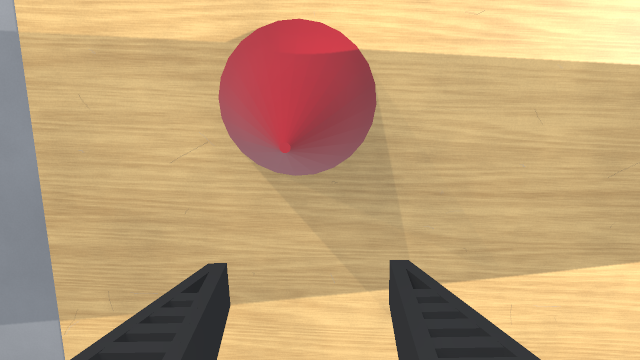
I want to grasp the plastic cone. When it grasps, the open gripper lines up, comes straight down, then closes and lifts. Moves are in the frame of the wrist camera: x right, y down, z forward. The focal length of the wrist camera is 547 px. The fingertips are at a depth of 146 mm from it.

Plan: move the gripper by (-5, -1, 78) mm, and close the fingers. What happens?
The fingers miss it, and close on air.

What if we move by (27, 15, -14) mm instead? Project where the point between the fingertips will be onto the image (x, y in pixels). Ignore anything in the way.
(416, 354)

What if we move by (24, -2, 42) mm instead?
(381, 255)

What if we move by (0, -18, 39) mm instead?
(311, 207)
